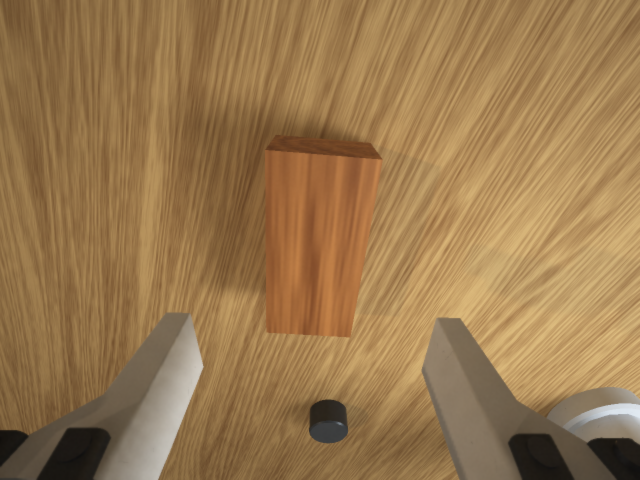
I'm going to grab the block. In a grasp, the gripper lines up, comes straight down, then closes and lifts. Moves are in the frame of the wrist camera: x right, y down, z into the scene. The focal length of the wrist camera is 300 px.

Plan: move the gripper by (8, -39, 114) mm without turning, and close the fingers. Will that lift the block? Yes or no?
No

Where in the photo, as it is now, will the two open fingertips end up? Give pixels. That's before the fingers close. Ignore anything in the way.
(280, 223) and (378, 225)
